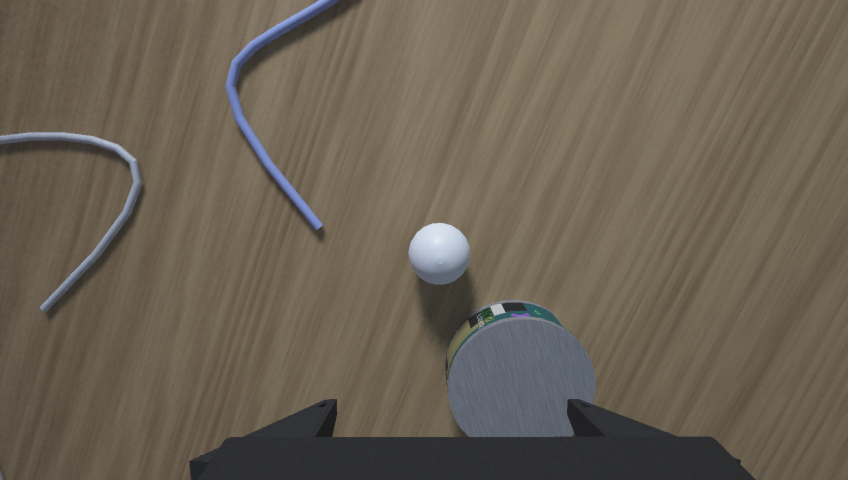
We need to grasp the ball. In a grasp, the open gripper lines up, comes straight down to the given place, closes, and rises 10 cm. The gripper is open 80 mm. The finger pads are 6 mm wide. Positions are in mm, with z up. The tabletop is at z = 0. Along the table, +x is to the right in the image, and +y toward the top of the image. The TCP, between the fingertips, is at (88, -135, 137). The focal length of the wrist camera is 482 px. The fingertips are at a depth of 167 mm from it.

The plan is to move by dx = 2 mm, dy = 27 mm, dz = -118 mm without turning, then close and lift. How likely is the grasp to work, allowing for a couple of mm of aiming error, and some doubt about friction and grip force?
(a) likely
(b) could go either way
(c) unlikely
a

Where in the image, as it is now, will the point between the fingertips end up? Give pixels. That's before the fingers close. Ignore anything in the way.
(443, 255)

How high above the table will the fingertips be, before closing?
19 mm

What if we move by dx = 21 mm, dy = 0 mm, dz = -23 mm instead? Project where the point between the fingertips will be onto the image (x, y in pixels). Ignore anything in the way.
(501, 375)

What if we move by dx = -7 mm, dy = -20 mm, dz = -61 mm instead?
(430, 377)

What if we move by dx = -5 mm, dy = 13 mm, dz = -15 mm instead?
(435, 352)

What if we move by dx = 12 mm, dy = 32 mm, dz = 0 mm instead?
(488, 319)

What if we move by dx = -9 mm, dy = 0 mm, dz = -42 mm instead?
(425, 355)

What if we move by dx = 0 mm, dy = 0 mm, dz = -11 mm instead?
(450, 390)

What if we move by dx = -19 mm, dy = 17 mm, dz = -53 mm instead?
(403, 310)

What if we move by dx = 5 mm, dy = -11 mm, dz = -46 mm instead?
(455, 374)
